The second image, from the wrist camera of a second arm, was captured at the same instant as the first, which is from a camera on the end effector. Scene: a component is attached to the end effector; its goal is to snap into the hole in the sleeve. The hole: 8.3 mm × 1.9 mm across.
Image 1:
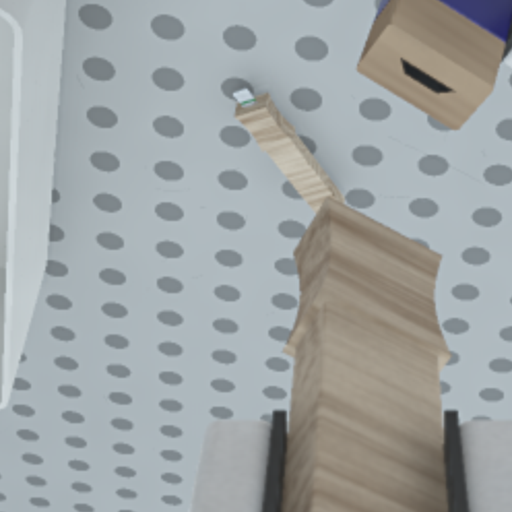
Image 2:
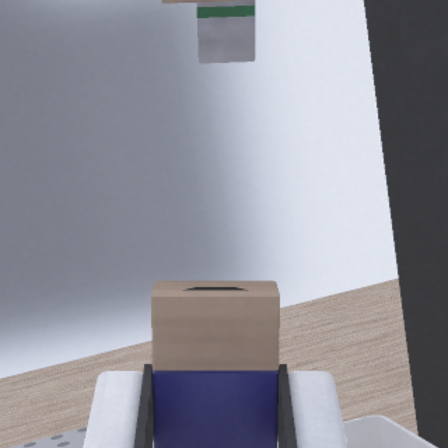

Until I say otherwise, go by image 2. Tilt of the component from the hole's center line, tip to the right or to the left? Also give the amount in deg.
1° right
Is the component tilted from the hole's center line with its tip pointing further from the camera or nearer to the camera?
Further
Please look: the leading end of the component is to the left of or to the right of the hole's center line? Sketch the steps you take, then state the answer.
Tip at (226, 61), hole at (215, 288)
Gap along the axis ≈ 26.9 mm
Pushed straight in, it lands at (226, 288)
Its miss has a component of 10.4 px to the right
Scale that way ≈ 8.12 px/mm
Offset = 10.4 / 8.12 = 1.3 mm
Final answer: Right
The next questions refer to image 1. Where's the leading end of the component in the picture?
(367, 221)
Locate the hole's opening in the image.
(424, 79)
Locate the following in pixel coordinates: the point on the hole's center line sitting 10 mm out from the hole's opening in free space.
(408, 130)
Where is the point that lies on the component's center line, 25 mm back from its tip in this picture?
(366, 333)
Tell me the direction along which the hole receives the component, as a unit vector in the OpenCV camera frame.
[0.23, -0.74, 0.63]
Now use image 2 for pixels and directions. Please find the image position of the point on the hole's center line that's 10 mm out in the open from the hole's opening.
(215, 207)
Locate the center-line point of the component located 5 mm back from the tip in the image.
(225, 17)
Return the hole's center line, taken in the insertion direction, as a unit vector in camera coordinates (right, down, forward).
[0.00, 0.96, 0.27]
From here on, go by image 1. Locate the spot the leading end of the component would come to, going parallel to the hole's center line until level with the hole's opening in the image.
(415, 74)
